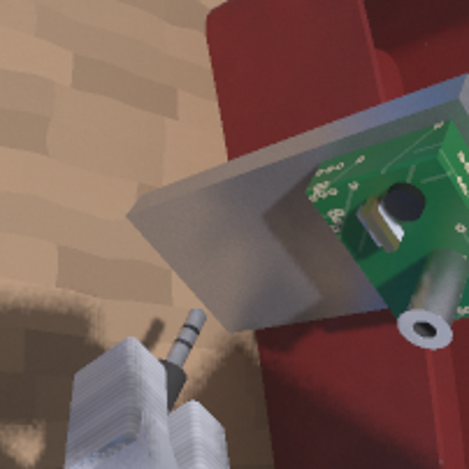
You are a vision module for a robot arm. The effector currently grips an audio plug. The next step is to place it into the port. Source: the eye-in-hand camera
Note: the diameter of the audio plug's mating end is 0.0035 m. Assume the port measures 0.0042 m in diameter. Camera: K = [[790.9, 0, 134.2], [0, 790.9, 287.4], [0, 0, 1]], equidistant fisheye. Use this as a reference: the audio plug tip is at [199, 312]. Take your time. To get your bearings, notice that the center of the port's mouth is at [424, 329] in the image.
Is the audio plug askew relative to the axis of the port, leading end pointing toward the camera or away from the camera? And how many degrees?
0°

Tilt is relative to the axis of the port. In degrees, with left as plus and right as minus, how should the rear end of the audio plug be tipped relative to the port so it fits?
+4°

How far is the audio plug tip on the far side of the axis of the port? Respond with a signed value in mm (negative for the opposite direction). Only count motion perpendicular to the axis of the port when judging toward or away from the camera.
24.7

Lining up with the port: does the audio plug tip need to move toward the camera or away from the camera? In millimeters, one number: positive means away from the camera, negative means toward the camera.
-24.7

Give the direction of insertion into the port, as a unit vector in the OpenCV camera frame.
[0.49, -0.71, 0.51]

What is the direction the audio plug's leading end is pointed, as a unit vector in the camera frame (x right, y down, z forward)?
[0.43, -0.73, 0.53]

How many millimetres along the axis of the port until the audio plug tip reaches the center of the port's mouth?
1.3 mm

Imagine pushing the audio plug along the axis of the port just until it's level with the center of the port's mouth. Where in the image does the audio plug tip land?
[202, 307]

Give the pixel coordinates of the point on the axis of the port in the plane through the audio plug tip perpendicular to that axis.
[422, 335]

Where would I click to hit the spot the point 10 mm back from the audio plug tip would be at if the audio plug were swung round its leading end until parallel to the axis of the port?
[175, 352]
